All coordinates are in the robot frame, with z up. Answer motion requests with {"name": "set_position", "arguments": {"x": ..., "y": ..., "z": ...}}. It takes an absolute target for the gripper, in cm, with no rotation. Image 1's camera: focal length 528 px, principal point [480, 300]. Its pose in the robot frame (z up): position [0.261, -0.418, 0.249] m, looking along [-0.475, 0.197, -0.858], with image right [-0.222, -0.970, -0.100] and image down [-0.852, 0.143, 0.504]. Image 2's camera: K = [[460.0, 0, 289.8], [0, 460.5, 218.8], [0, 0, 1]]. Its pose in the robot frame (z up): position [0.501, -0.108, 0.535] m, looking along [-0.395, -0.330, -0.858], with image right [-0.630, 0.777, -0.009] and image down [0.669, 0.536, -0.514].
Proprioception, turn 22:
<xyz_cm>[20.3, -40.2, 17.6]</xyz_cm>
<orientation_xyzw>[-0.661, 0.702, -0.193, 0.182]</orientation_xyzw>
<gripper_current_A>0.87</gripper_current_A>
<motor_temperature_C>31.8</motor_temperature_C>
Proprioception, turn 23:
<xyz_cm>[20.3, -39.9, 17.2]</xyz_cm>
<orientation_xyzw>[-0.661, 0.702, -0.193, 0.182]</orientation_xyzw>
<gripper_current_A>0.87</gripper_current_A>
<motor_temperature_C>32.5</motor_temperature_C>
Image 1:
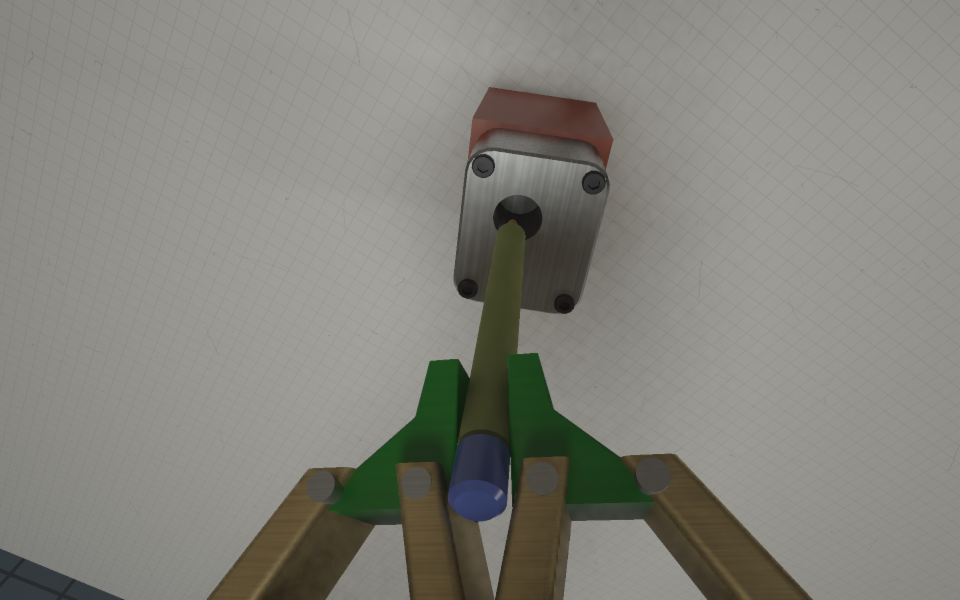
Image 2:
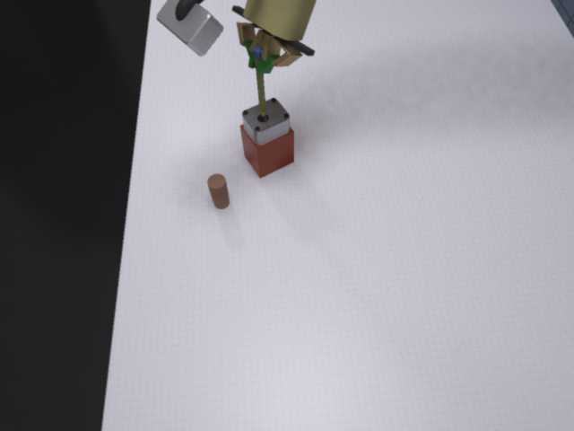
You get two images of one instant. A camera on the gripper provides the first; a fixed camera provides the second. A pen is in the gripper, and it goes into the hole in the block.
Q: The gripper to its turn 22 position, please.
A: {"name": "set_position", "arguments": {"x": 20.3, "y": -40.2, "z": 17.6}}
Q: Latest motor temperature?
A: 32.5 C
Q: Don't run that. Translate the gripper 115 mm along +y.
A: {"name": "set_position", "arguments": {"x": 20.3, "y": -28.4, "z": 17.2}}
